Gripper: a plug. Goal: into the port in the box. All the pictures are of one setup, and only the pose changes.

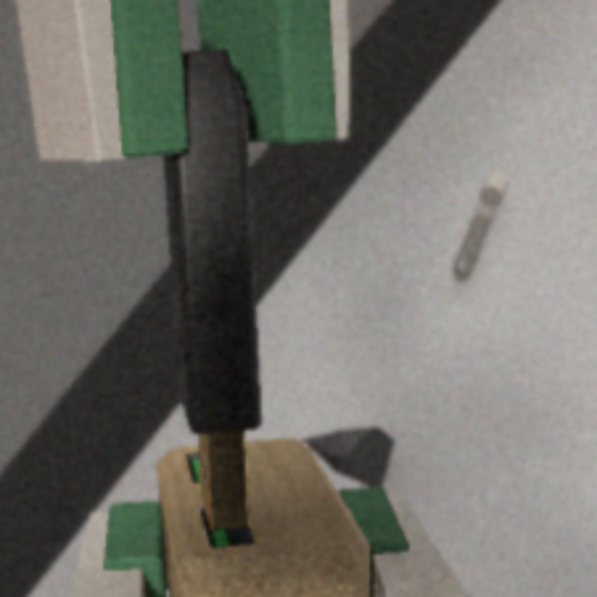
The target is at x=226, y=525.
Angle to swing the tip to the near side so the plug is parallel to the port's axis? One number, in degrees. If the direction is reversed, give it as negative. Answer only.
0.0
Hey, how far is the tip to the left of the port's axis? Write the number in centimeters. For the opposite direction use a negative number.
0.01
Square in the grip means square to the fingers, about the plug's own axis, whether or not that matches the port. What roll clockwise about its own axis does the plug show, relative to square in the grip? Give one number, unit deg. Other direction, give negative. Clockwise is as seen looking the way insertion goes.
28.0
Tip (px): x=224, y=510

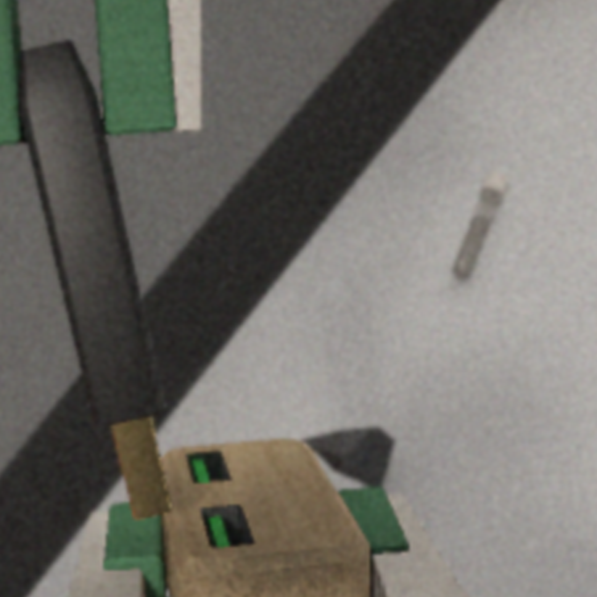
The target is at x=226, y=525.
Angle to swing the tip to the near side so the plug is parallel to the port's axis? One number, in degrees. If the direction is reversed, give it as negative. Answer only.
0.0
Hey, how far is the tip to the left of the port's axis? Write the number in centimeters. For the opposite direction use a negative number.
0.88
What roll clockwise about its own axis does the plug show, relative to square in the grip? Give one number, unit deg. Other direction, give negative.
0.0
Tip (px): x=150, y=498

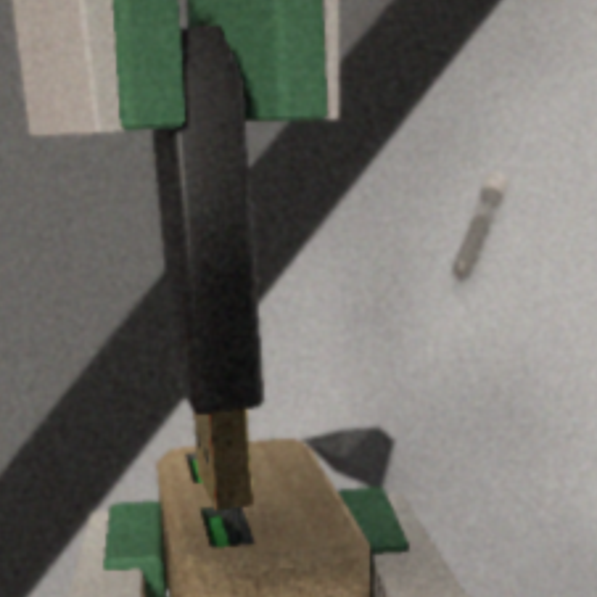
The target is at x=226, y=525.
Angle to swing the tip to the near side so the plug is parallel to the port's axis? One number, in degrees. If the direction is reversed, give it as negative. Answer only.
1.1
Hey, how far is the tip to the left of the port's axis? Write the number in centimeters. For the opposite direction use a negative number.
0.00
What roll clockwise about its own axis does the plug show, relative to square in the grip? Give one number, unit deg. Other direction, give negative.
28.0
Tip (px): x=224, y=490

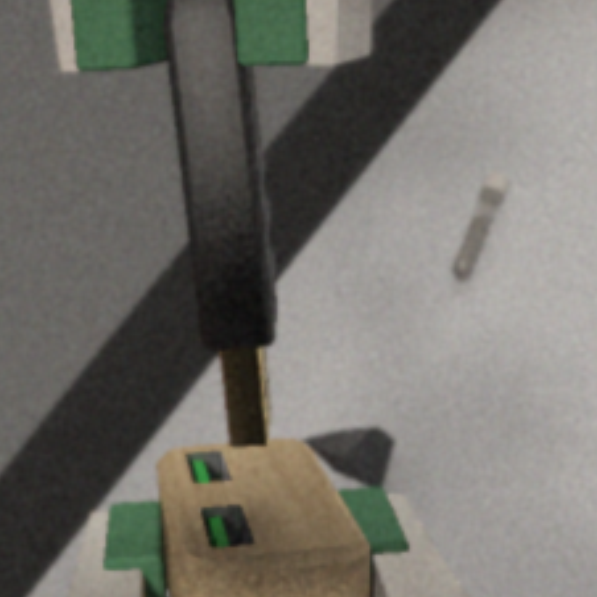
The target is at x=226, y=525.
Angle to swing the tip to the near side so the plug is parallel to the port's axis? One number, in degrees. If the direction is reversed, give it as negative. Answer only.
3.6
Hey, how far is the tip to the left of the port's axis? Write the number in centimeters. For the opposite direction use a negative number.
-0.35
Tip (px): x=251, y=428
